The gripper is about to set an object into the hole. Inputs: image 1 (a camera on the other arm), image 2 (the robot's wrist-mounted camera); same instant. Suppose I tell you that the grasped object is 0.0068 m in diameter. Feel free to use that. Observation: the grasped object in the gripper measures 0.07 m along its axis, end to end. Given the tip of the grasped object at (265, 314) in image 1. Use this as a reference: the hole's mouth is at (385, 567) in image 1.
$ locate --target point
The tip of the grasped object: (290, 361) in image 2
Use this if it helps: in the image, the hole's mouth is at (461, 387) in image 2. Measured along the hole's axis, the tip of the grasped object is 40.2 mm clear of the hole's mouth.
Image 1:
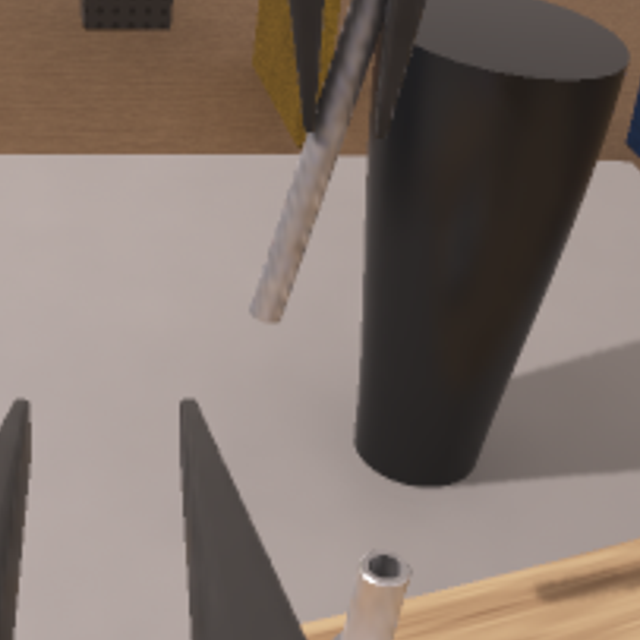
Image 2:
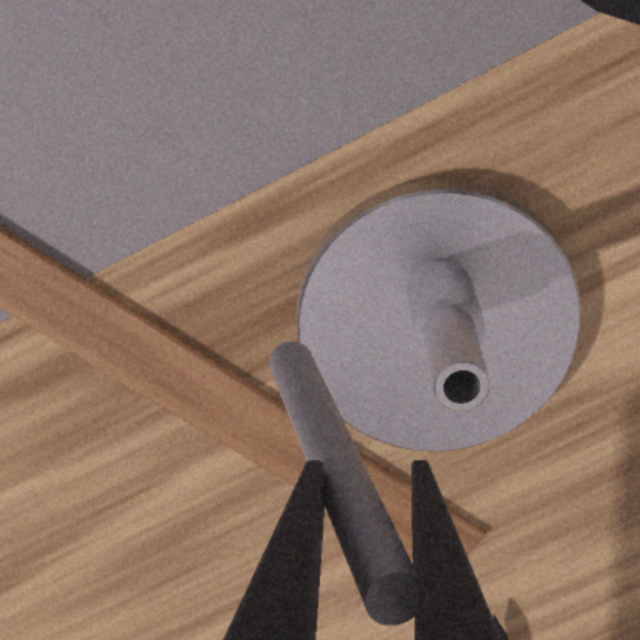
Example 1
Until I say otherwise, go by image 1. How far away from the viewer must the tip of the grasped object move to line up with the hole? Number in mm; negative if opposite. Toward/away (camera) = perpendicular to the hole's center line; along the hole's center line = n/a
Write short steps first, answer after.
Image 1: tip at (265, 314), hole at (385, 567)
Image 2: tip at (290, 361), hole at (461, 387)
Let g be the gap along the axis, d the offset away from image 1's camera, and s the offset to the right in image 1
s ≈ -33.1 mm
In image 1 it looks 43.1 mm out along the axis: 0.74 g + 0.67 d + 0.05 s = 43.1
In image 2 it looks -9.7 mm out along the axis: 0.46 g - 0.85 d + 0.27 s = -9.7
Solving: g = 40.0 mm, d = 22.6 mm
Final answer: -22.6
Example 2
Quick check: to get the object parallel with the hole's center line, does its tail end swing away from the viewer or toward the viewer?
toward
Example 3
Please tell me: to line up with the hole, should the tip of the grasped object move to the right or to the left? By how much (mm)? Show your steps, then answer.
Tip at (265, 314), hole at (385, 567)
Gap along the axis ≈ 40.2 mm
Pushed straight in, it lands at (243, 469)
Its miss has a component of 157.7 px to the left
Scale that way ≈ 4.77 px/mm
Offset = 157.7 / 4.77 = 33.1 mm
Final answer: 33.1 mm right
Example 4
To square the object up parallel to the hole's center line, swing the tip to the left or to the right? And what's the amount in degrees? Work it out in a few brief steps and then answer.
Tip at (265, 314)
50 mm back along its center line: (342, 87)
If it were straight, that would be at (295, 82)
The difference has a component of 45.4 px to the right
At about 5.48 px/mm, that's 45.4 / 5.48 = 8.3 mm
Its tail end leans asin(8.3 / 50) = 10° that way, so its tip points to the left
Final answer: 10° right
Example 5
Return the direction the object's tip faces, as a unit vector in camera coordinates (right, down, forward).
[-0.25, 0.83, 0.51]
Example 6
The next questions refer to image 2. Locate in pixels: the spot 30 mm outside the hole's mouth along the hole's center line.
(480, 465)
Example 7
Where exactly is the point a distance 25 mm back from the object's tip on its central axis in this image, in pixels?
(320, 428)
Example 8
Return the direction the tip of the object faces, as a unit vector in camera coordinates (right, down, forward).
[-0.25, -0.38, 0.89]
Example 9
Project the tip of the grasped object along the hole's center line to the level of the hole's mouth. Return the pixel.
(292, 265)
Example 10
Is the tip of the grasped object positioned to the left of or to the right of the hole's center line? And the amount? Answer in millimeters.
28.3 mm left
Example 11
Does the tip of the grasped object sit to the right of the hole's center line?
no
